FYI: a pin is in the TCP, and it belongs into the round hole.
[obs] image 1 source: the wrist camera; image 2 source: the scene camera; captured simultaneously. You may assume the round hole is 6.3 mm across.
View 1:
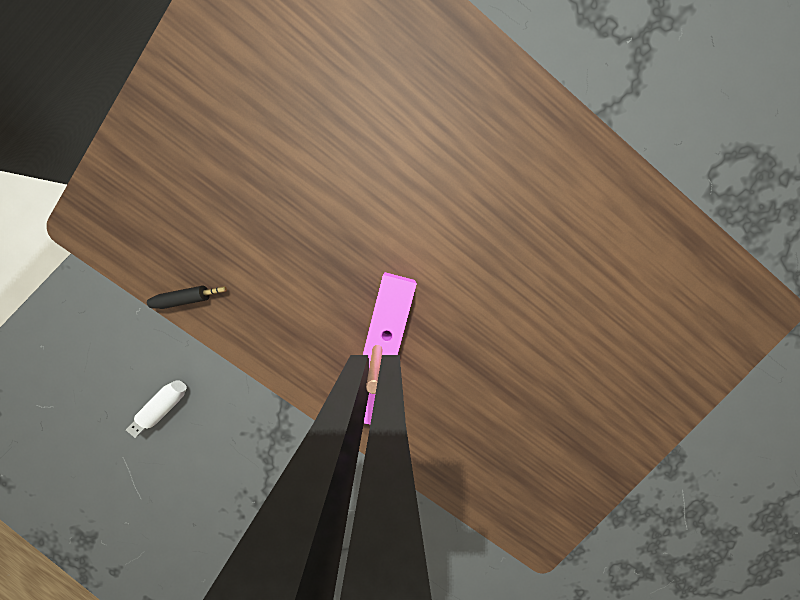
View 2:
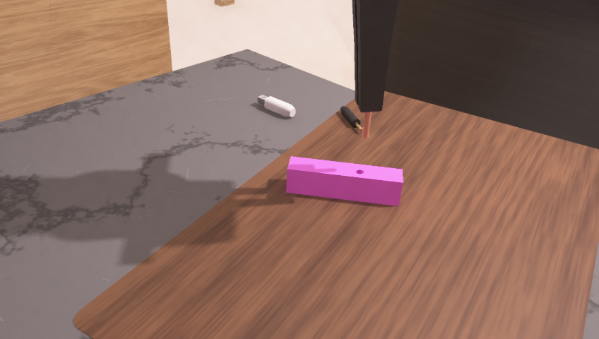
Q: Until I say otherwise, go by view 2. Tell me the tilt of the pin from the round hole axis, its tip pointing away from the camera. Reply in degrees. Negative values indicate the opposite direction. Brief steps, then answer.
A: If it were straight, the pin would be seen about 62° from end-on
It's seen about 59° from end-on
Its back end leans 62 - 59 = 3° nearer to the camera, so its tip points further from the camera
=> 3

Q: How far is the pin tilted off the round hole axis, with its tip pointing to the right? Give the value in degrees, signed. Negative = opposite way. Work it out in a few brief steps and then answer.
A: Tip at [365, 136]
10 mm back along its center line: [366, 125]
If it were straight, that would be at [366, 124]
The difference has a component of 0.1 px to the left
At about 1.32 px/mm, that's 0.1 / 1.32 = 0.1 mm
Its back end leans asin(0.1 / 10) = 1° that way, so its tip points to the right
=> 1

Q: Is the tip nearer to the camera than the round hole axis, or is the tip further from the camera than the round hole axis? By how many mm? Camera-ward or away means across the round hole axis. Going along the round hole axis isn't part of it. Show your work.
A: View 2: tip at [365, 136], round hole at [359, 171]
View 1: tip at [377, 349], round hole at [386, 336]
Let g be the gap along the axis, d the offset away from view 2's camera, and s the offset to the right in view 2
s ≈ 0.8 mm
In view 2 it looks 27.4 mm out along the axis: 0.85 g + 0.53 d = 27.4
In view 1 it looks -3.5 mm across the axis (right is positive): -0.99 d + 0.12 s = -3.5
Solving: g = 30.0 mm, d = 3.6 mm
=> 3.6 mm further
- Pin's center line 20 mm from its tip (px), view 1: [375, 365]
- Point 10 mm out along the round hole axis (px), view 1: [386, 341]
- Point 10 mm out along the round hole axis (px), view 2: [360, 160]
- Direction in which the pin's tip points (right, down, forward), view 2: [-0.04, 0.82, 0.57]
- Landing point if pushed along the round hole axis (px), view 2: [360, 169]
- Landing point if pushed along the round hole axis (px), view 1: [381, 333]
